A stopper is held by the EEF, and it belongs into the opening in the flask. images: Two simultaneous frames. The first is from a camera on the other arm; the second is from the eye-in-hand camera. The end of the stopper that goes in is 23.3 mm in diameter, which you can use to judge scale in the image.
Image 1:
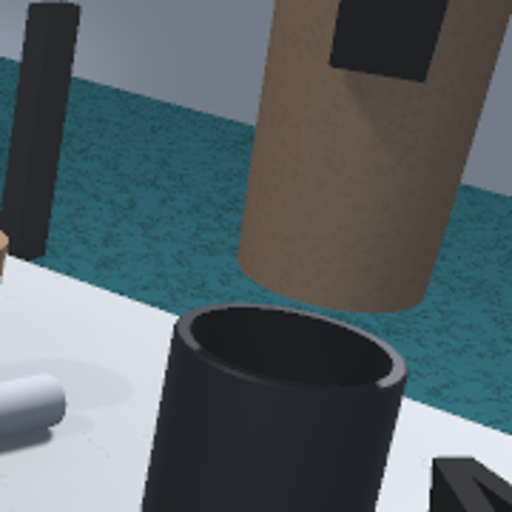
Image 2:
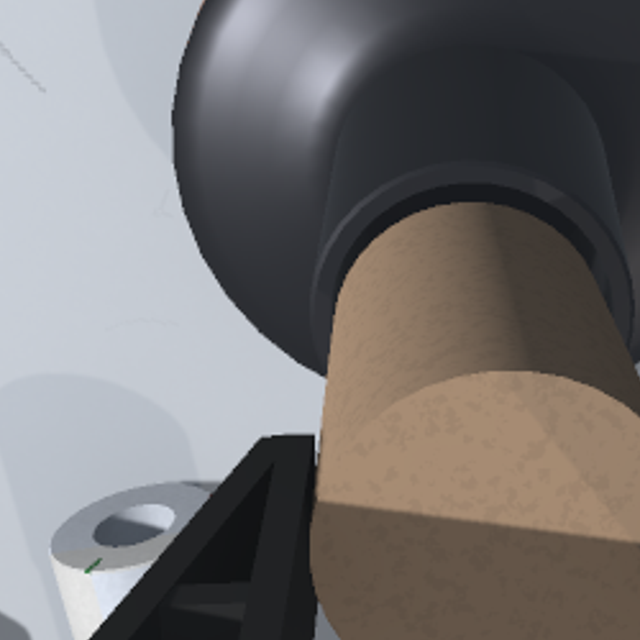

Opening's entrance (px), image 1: [290, 344]
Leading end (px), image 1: [330, 274]
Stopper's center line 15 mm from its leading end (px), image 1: [358, 149]
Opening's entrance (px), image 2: [472, 316]
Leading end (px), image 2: [469, 329]
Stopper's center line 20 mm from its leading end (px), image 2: [486, 440]
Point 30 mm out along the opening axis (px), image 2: [474, 482]
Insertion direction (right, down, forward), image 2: [-0.01, -0.36, 0.93]
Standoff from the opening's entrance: 9.2 mm
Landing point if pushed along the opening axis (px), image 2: [468, 285]
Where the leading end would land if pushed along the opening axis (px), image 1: [314, 348]
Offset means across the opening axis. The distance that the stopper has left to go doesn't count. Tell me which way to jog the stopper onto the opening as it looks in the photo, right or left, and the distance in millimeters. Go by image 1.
Left, 2.8 millimeters
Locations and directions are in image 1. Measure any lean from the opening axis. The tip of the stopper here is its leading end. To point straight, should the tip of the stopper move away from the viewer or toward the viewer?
toward
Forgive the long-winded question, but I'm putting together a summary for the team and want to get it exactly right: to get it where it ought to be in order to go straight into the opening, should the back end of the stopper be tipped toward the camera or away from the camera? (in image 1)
Away
